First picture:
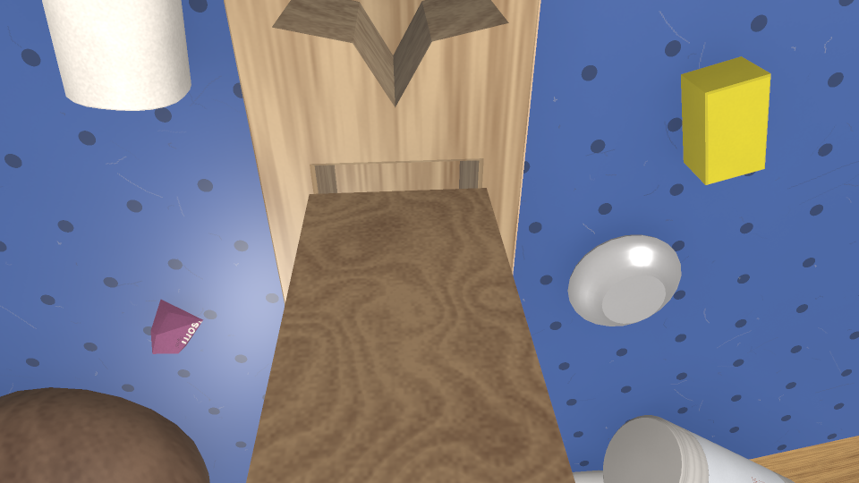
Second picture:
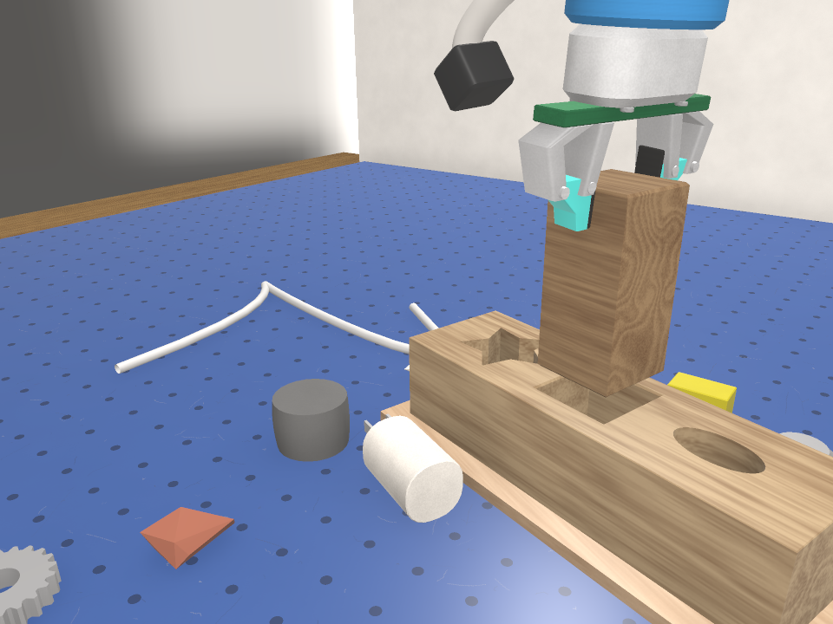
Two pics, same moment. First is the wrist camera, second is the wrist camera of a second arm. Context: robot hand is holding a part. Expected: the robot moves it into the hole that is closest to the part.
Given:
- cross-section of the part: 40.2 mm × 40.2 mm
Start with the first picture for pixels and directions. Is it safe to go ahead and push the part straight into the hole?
Yes. It's lined up and straight, so guide it straight in.
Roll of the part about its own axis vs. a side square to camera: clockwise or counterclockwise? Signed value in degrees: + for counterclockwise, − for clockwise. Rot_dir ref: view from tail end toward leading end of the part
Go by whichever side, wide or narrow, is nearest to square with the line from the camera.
0
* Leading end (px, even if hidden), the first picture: (401, 259)
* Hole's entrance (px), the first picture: (400, 233)
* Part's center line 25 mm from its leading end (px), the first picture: (404, 328)
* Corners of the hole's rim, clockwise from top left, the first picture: (314, 167), (479, 162), (473, 289), (331, 295)
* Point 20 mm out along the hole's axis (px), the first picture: (402, 280)
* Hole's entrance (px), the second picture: (597, 391)
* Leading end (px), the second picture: (599, 369)
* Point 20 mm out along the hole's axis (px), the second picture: (601, 352)
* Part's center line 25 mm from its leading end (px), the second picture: (604, 319)
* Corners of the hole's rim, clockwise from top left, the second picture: (535, 387), (591, 363), (660, 394), (603, 422)
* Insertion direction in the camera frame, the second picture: [0.01, 0.93, 0.38]
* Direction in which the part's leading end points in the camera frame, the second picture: [0.01, 0.93, 0.38]
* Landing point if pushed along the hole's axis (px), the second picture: (597, 391)
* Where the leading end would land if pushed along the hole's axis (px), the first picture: (400, 233)
